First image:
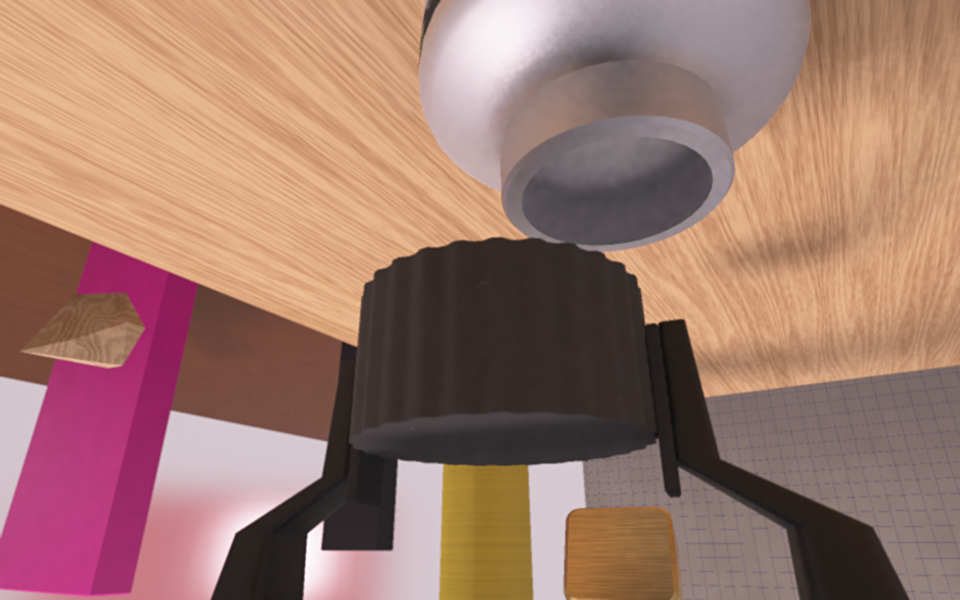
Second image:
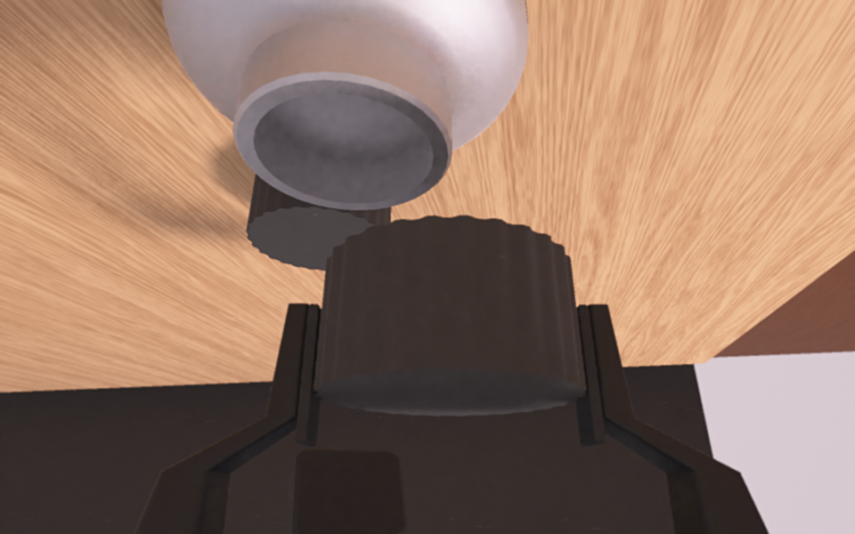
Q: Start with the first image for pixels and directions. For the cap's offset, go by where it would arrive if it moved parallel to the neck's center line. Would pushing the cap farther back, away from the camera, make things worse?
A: No
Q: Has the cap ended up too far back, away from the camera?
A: No
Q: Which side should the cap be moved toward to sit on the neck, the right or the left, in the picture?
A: right
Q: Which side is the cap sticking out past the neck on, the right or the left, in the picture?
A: left
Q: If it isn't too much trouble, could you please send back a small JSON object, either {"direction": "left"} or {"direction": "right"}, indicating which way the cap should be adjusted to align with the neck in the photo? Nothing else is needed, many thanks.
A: {"direction": "right"}
